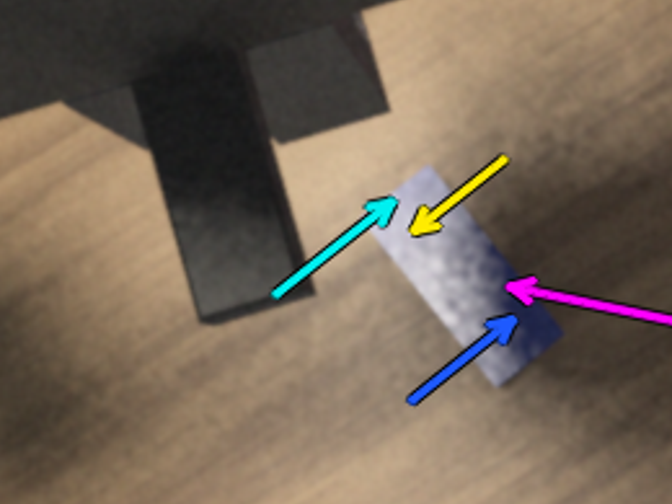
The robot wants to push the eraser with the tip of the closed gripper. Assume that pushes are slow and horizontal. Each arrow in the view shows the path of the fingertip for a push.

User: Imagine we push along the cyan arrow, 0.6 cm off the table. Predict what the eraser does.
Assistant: It slides, and turns clockwise by about 25° (seen from above).
